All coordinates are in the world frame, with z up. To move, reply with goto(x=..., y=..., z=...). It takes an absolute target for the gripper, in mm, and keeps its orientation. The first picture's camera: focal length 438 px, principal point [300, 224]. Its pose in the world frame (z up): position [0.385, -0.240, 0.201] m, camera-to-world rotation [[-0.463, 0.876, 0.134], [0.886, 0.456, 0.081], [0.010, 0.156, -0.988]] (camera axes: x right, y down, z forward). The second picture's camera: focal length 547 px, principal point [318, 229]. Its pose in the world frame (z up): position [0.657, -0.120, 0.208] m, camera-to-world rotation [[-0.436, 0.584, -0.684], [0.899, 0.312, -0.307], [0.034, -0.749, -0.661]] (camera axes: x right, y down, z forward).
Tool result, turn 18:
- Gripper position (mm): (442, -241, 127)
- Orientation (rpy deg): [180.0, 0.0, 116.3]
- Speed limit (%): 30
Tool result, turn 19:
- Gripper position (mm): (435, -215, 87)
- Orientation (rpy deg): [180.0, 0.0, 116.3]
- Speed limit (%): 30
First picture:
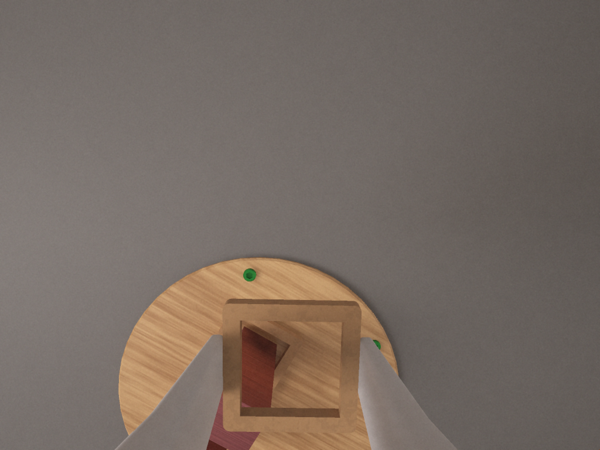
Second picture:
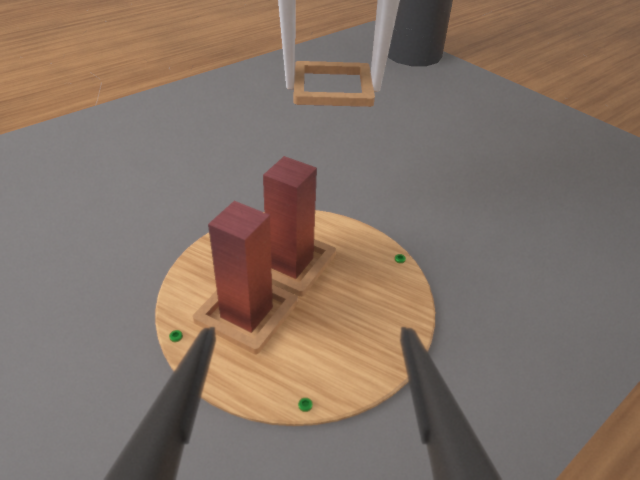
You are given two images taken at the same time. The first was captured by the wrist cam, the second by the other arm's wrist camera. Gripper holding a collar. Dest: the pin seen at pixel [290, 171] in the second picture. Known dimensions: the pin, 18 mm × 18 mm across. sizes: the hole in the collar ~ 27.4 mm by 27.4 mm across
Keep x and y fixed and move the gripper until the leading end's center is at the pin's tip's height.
goto(x=435, y=-215, z=63)
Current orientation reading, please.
[180.0, 0.0, 116.3]
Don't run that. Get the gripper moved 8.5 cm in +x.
goto(x=520, y=-215, z=87)
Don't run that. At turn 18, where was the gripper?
(442, -241, 127)
